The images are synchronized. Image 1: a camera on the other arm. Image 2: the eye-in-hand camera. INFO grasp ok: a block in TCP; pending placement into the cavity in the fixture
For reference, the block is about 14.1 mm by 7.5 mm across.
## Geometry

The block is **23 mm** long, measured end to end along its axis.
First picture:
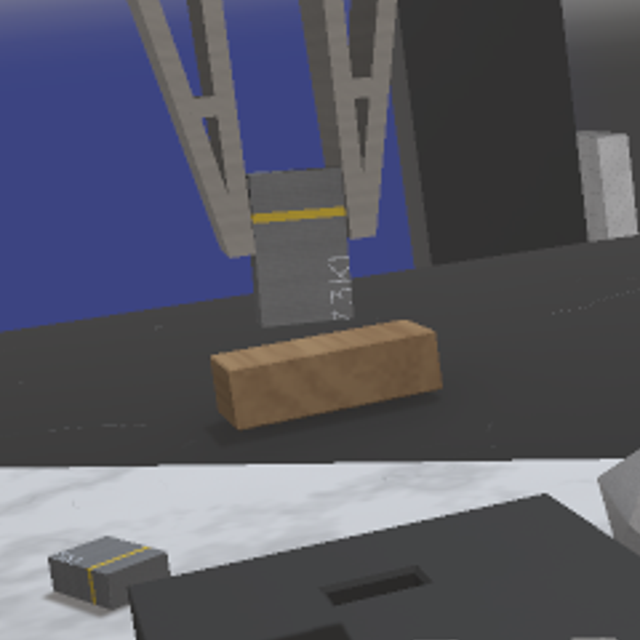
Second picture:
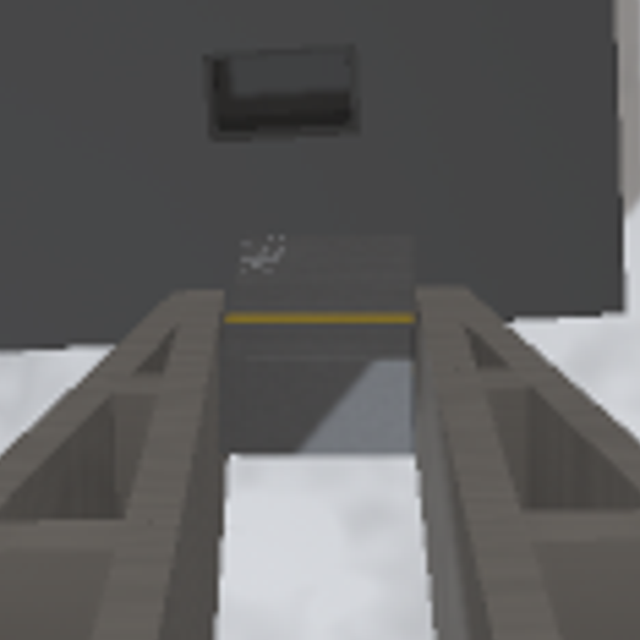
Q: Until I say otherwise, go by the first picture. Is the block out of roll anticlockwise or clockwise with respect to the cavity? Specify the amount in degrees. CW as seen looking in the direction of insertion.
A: 3° clockwise
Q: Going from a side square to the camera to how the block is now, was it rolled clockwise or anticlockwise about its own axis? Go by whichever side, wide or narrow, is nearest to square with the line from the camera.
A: anticlockwise
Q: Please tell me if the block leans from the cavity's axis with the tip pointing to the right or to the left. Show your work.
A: Tip at [304, 320]
20 mm back along its center line: [293, 192]
If it were straight, that would be at [286, 193]
The difference has a component of 7.4 px to the right
At about 6.55 px/mm, that's 7.4 / 6.55 = 1.1 mm
Its back end leans asin(1.1 / 20) = 3° that way, so its tip points to the left
Answer: left
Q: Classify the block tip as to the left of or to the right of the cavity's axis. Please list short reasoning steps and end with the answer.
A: Tip at [304, 320], cavity at [375, 585]
Gap along the axis ≈ 43.4 mm
Pushed straight in, it lands at [343, 584]
Its miss has a component of 32.0 px to the left
Scale that way ≈ 6.31 px/mm
Offset = 32.0 / 6.31 = 5.1 mm
Answer: left
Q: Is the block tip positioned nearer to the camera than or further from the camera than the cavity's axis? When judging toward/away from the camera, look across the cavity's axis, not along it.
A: further
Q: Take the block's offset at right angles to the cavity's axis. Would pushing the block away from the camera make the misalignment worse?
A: Yes
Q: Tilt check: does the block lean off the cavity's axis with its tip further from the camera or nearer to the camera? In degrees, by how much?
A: 2° nearer
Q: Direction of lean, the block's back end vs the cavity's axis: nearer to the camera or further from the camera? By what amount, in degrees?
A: 2° further
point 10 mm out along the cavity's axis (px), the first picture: [367, 525]
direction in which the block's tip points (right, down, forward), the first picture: [0.07, 0.99, 0.12]
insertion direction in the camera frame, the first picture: [0.12, 0.98, 0.16]
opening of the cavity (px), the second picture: [282, 94]
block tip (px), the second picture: [331, 276]
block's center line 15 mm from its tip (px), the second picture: [321, 355]
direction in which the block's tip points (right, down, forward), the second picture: [0.05, -0.19, 0.98]
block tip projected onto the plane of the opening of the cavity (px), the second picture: [325, 124]
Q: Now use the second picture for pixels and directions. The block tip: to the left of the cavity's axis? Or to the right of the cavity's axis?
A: right
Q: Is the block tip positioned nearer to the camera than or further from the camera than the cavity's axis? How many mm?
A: 3.4 mm further
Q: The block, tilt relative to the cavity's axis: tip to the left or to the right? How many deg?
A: 3° right
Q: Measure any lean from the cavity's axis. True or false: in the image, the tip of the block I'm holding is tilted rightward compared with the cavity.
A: True
